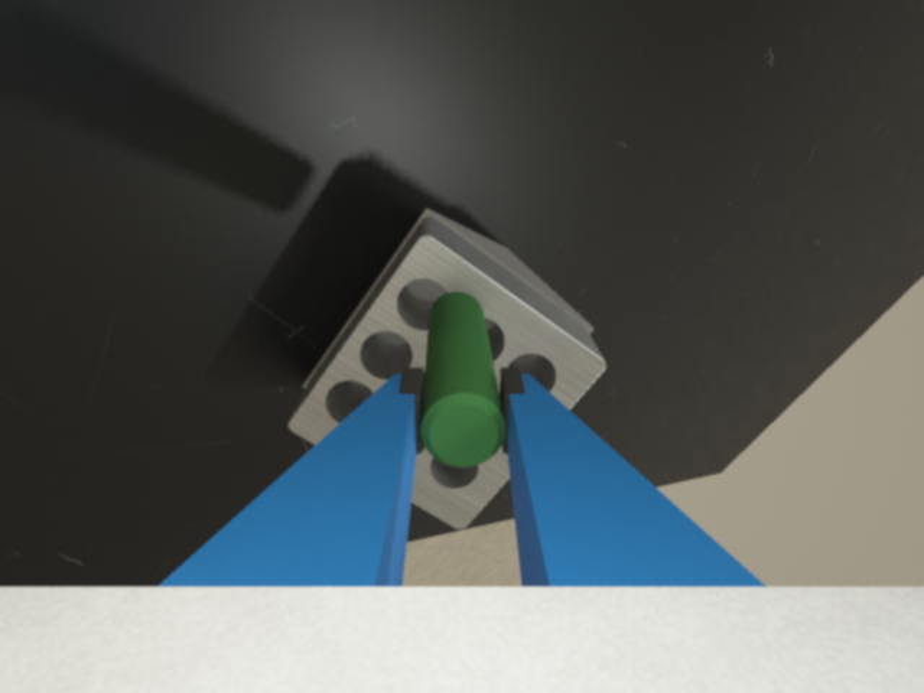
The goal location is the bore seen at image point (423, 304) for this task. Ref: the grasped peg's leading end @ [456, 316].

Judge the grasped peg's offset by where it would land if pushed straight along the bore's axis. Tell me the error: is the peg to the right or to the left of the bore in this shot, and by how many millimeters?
To the right, 12 millimeters
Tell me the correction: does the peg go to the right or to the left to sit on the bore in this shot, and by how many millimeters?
To the left, 12 millimeters
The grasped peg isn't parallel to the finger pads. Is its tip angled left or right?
left
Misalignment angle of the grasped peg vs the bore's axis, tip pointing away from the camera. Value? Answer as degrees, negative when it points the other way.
0
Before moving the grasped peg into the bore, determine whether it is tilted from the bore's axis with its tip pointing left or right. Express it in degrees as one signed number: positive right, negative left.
-1
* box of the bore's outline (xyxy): [396, 278, 450, 330]
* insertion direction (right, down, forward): [-0.01, -0.37, 0.93]
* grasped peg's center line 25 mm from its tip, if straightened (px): [456, 340]
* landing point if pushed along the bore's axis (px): [456, 310]
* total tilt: 1 deg
